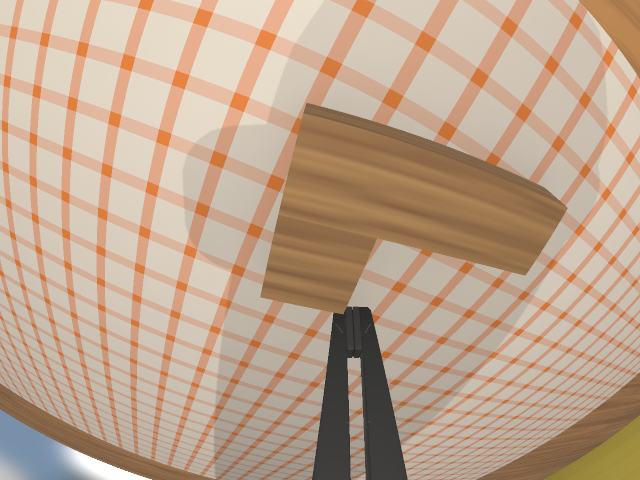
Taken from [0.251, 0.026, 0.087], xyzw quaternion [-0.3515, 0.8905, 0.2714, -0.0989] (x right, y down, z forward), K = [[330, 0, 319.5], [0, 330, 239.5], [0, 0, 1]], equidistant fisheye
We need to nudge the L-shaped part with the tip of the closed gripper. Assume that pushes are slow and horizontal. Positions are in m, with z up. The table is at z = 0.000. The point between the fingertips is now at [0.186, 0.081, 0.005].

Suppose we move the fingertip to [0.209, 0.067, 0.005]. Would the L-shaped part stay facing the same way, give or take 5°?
No.
